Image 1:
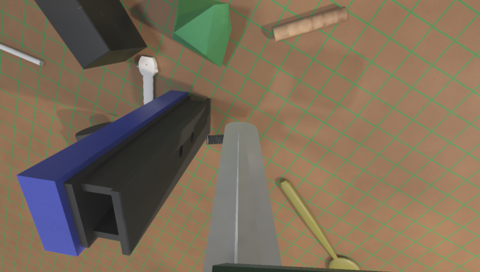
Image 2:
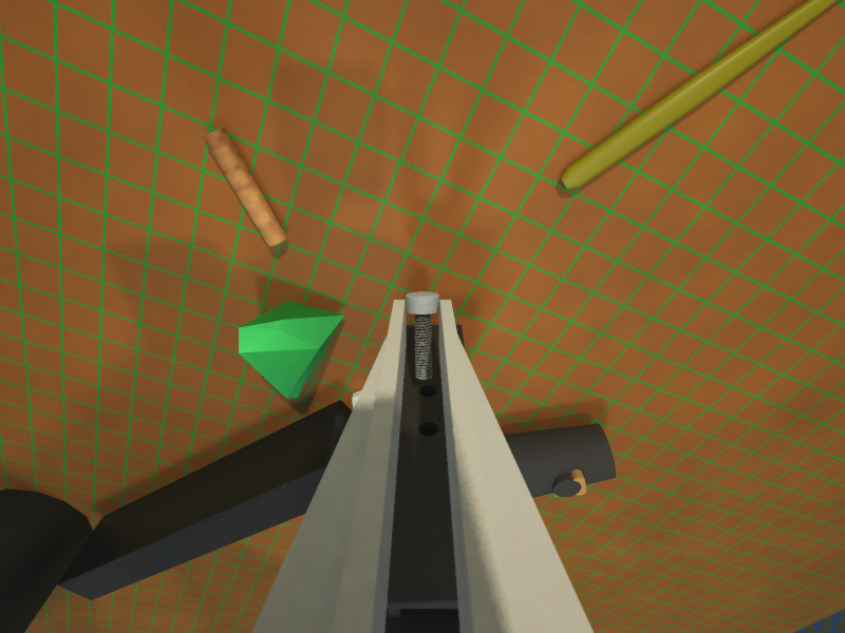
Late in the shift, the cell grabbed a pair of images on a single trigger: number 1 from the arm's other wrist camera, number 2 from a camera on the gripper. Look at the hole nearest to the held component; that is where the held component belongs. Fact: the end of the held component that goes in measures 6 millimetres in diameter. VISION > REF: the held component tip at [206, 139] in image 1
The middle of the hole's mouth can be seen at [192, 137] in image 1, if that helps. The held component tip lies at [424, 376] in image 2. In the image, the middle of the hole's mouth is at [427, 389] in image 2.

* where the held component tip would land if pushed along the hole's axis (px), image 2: [423, 397]
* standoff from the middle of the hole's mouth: 9.8 mm
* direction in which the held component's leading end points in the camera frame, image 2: [0.02, 0.98, 0.19]
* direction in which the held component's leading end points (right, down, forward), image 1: [-0.97, 0.05, -0.23]
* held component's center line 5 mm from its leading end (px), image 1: [215, 139]
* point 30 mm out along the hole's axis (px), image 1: [241, 143]
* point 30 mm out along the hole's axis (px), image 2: [428, 321]

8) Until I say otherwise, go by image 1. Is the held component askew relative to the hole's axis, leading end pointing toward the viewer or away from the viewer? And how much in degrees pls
toward, 19 degrees

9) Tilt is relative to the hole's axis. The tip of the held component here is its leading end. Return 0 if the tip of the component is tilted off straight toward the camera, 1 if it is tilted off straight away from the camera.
0
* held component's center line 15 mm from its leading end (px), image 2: [423, 334]
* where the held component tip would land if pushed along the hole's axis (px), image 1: [190, 137]

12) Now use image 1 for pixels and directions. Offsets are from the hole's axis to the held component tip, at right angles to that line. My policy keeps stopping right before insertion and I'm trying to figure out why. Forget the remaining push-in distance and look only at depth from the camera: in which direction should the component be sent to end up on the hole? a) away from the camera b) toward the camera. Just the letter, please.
a

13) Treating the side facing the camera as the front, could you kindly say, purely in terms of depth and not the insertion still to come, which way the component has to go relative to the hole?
Toward the back

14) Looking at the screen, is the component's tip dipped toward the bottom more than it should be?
Yes

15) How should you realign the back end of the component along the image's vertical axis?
Tilt it down

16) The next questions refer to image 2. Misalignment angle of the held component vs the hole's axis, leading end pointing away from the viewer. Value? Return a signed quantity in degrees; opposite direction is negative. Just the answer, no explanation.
-21

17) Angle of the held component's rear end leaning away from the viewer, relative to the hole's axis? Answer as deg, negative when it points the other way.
21

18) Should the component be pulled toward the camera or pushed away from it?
pushed

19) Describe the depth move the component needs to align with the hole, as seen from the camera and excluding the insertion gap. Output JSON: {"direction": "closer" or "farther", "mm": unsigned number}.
{"direction": "farther", "mm": 4.1}
